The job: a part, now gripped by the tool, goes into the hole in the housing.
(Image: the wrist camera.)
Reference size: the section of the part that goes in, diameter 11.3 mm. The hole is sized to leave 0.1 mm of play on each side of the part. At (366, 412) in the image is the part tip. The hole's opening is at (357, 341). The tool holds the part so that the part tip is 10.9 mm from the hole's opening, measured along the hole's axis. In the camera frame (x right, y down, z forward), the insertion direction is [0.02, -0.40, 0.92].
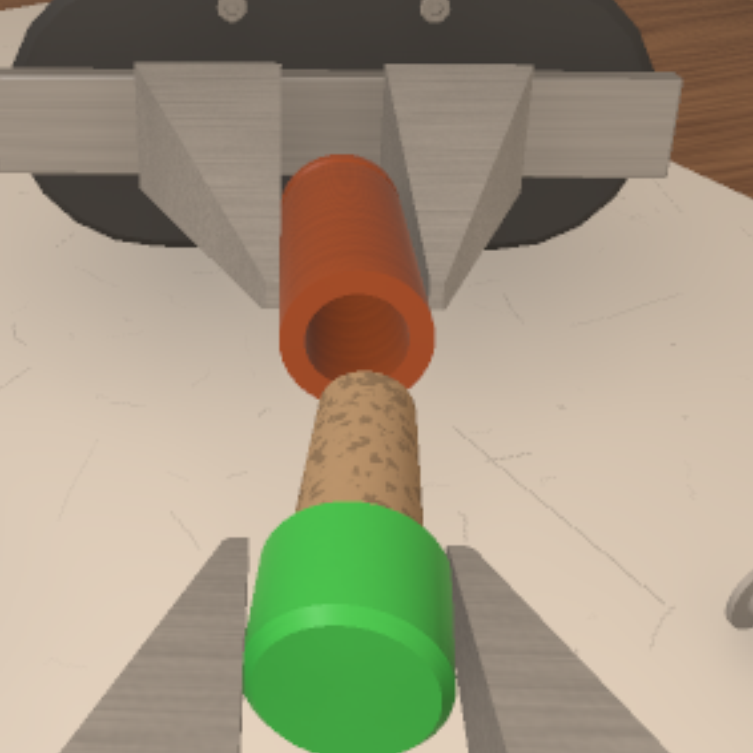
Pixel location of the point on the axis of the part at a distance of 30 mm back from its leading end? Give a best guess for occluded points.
(349, 643)
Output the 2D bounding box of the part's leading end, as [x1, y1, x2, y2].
[318, 371, 416, 451]
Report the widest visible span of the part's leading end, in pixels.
98 px
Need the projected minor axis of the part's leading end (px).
80 px
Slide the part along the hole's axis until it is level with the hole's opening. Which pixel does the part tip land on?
(359, 358)
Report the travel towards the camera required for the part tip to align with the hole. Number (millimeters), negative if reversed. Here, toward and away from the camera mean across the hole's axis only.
2
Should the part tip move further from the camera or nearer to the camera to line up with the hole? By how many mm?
Nearer, 2 mm
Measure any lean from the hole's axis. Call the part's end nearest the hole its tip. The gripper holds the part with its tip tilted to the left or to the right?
The tip is tilted to the right.
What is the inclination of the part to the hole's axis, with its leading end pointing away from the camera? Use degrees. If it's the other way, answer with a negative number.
-2
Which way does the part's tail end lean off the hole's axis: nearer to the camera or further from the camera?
Further
